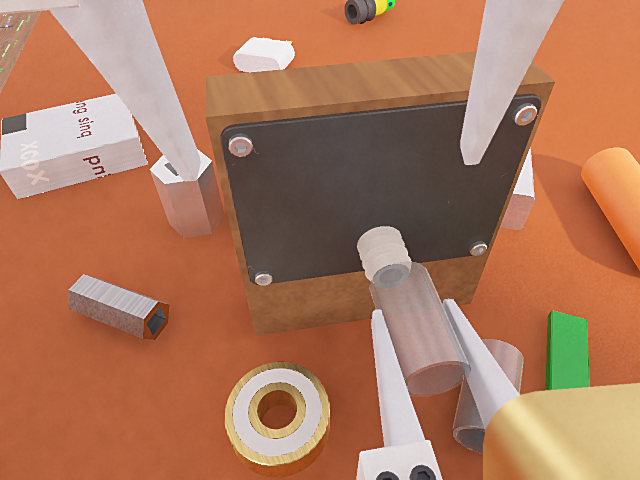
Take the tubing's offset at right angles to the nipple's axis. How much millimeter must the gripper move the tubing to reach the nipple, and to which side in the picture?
1.9 mm to the left
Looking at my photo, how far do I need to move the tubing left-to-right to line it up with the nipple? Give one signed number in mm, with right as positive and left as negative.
-1.9 mm
